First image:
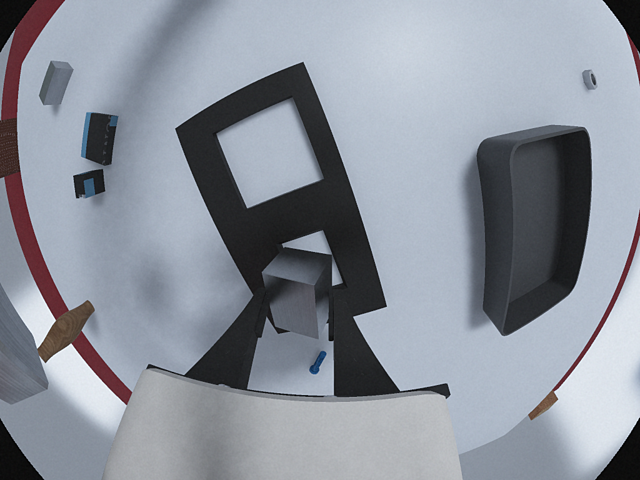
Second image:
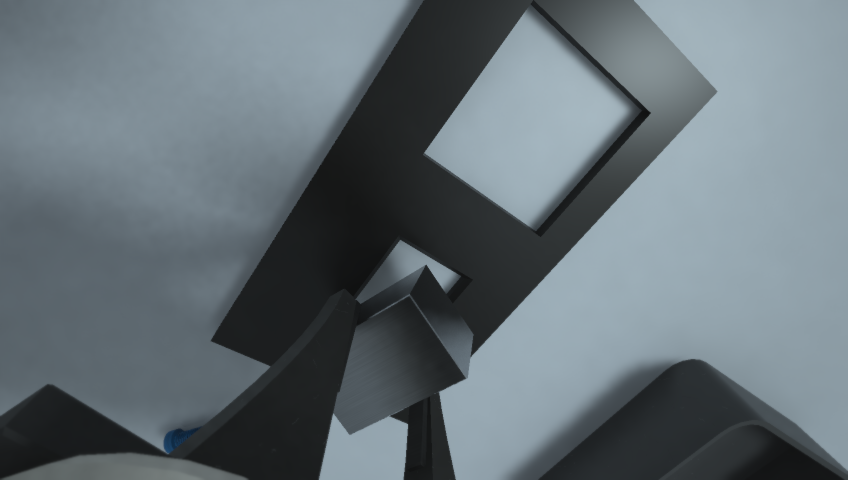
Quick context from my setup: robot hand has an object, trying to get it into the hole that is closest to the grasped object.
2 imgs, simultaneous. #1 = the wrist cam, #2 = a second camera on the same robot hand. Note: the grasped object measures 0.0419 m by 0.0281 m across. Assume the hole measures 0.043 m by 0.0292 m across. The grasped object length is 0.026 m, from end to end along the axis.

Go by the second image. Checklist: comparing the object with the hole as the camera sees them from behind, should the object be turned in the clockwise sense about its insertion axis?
No

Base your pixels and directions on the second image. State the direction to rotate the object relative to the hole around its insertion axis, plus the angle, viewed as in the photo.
counterclockwise, 19°

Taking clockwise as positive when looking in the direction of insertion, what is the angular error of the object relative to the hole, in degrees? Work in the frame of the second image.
19°

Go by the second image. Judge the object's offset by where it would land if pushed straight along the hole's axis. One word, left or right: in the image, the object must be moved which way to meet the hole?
right

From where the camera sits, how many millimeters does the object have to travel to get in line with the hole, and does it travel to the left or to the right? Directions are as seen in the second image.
1.0 mm, to the right

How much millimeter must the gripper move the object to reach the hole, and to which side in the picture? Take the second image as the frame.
1.0 mm to the right

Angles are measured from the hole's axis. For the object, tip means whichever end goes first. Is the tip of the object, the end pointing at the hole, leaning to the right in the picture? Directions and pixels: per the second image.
Yes

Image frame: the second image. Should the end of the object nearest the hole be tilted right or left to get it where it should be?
left

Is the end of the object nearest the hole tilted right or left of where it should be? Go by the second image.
right

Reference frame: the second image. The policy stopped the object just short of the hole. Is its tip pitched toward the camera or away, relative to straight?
Its tip is pitched away from the camera.

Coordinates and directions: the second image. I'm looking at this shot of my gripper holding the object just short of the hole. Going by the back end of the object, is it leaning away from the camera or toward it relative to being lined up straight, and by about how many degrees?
Toward the camera, 12°

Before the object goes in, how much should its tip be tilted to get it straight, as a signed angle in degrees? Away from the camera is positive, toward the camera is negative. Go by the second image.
-12°
